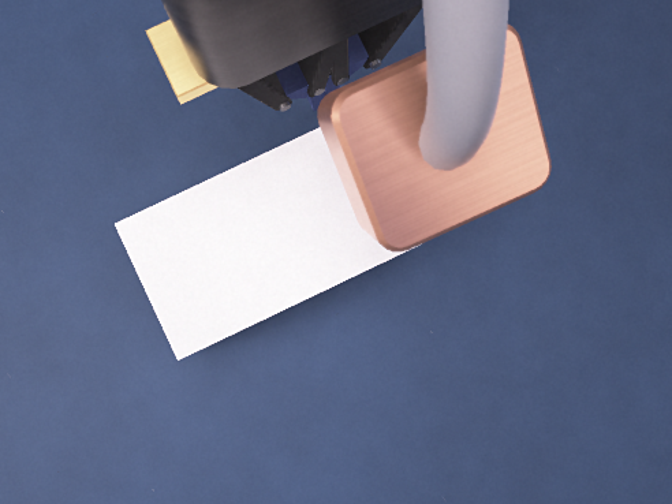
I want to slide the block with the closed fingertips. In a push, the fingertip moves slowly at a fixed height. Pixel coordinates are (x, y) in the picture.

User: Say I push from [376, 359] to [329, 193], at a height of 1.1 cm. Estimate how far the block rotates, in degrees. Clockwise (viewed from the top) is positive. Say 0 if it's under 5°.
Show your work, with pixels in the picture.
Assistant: In the picture, it goes mostly up.
The center of mass is at [273, 239].
The push's line passes right of the center of mass.
Pushing up, right of the center of mass, turns it counterclockwise.
Answer: -27
